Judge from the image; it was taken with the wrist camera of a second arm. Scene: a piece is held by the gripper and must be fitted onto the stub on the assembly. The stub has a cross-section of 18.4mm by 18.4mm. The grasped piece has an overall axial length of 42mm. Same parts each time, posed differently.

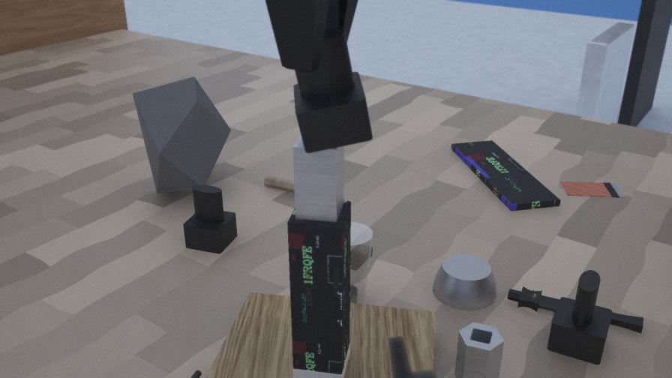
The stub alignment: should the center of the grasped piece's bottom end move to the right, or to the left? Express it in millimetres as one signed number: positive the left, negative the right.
7
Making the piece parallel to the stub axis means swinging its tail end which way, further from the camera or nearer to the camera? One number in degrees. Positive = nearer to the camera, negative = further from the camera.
-8
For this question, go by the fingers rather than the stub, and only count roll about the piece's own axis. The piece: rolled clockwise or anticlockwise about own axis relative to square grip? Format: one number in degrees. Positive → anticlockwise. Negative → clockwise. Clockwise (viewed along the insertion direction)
29
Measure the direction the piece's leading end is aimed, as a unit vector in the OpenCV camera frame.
[0.18, 0.81, 0.55]
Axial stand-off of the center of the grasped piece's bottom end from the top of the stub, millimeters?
4 mm

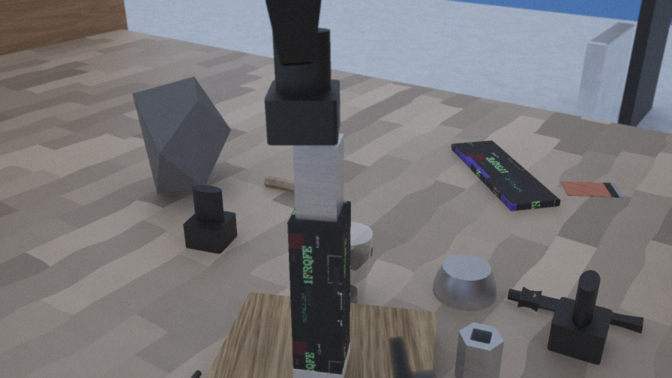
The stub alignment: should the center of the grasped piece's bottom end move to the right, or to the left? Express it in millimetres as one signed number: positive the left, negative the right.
-6
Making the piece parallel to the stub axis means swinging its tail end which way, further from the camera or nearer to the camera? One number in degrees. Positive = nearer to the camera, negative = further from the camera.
0
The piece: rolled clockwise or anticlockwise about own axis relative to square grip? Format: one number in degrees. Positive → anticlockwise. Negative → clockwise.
-10
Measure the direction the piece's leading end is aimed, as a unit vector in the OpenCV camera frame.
[0.02, 0.90, 0.44]
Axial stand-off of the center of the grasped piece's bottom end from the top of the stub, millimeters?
6 mm

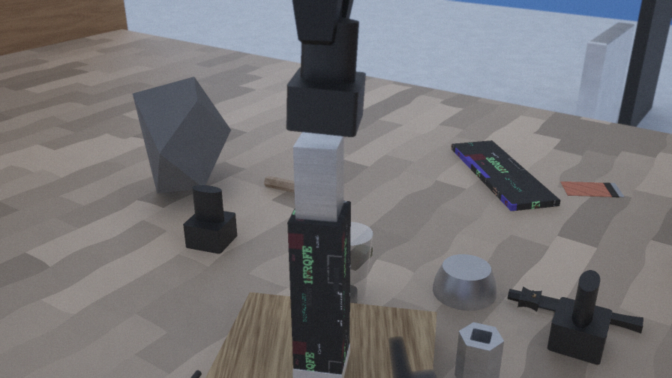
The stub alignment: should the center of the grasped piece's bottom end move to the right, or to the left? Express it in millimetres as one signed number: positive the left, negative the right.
3
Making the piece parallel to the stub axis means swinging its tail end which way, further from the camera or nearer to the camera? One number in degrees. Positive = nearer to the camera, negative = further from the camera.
-1
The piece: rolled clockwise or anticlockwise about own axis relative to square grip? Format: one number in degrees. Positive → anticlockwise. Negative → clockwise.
3
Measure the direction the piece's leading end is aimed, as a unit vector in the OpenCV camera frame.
[-0.05, 0.89, 0.45]
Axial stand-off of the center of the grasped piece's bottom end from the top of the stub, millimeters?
9 mm

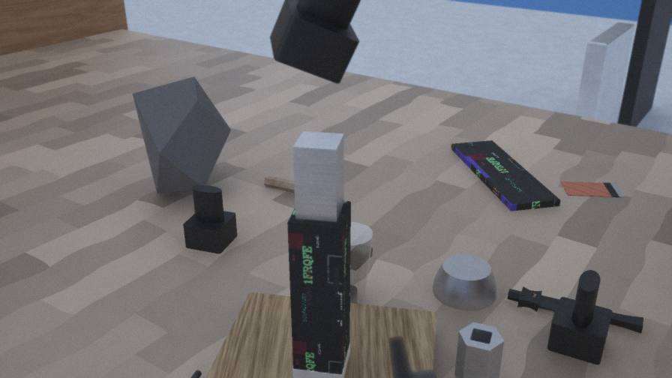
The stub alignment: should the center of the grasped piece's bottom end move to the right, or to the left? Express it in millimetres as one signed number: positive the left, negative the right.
-6
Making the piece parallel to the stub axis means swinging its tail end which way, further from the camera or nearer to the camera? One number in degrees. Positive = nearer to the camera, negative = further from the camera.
-3
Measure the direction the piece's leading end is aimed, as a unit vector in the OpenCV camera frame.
[-0.41, 0.80, 0.43]
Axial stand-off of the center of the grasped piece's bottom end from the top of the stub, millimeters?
34 mm

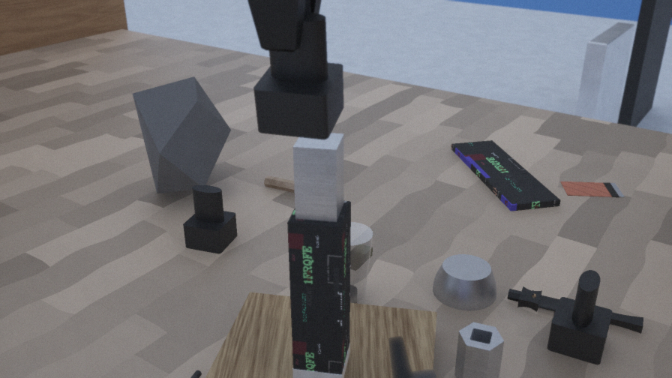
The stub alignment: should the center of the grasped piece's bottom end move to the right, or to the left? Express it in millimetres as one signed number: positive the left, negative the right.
-7
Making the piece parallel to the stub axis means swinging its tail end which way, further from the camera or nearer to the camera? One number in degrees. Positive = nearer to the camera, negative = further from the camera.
-9
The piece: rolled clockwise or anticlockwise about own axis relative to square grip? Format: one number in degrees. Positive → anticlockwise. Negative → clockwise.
0
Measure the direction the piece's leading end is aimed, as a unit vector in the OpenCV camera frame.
[0.03, 0.82, 0.58]
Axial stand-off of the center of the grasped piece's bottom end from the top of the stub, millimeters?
15 mm

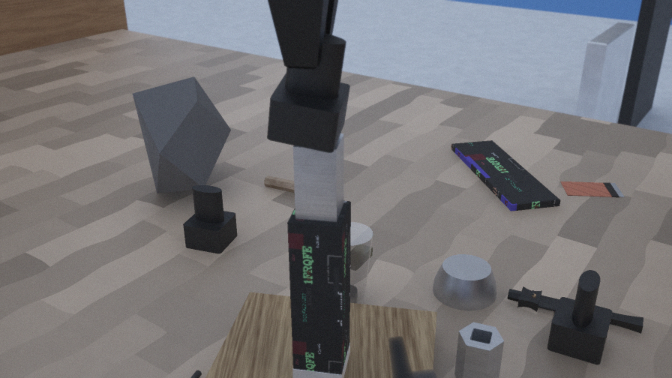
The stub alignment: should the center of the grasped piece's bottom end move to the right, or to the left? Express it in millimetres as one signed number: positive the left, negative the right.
-5
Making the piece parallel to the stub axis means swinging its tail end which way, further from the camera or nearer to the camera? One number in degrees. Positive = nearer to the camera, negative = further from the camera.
-9
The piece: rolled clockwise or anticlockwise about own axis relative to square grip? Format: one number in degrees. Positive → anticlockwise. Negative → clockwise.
1
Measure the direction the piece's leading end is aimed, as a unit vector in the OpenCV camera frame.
[-0.13, 0.82, 0.56]
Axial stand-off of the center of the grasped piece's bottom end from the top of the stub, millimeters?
4 mm

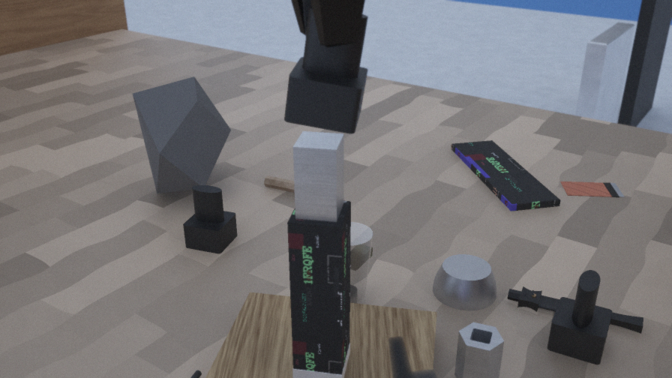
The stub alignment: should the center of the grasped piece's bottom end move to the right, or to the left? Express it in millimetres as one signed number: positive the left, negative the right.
2
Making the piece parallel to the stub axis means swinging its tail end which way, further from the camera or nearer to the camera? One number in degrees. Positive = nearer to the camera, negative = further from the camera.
-2
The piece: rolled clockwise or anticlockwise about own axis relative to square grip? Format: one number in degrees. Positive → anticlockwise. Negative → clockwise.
-29
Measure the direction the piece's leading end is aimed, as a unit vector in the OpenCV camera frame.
[-0.14, 0.88, 0.46]
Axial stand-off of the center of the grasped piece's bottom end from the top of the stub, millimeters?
14 mm

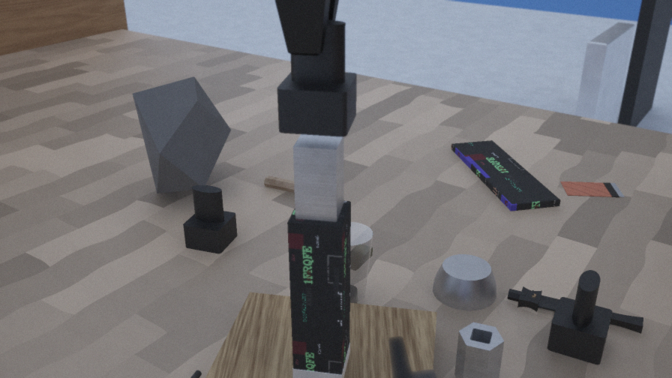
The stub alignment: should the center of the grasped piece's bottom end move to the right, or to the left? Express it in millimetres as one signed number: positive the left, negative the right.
0
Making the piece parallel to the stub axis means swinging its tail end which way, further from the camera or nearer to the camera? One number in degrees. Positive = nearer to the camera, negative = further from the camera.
0
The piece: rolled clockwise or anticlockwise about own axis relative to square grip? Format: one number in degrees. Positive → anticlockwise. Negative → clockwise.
0
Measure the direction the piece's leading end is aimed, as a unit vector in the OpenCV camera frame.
[0.00, 0.90, 0.44]
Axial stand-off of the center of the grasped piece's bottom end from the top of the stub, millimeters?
8 mm
